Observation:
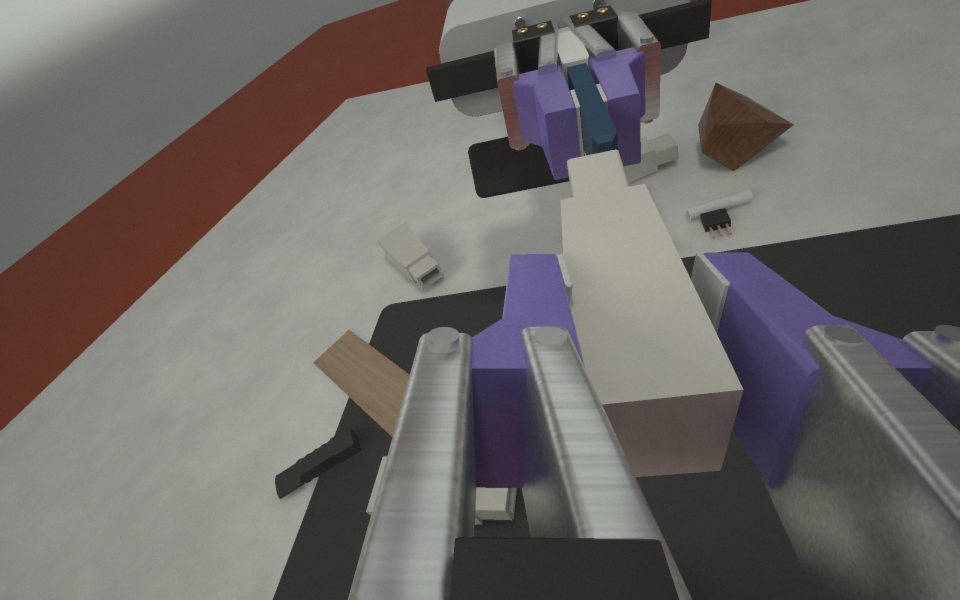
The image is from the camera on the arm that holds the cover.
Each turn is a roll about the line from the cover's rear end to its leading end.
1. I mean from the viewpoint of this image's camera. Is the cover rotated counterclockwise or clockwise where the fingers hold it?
Counterclockwise

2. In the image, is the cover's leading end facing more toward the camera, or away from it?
Away
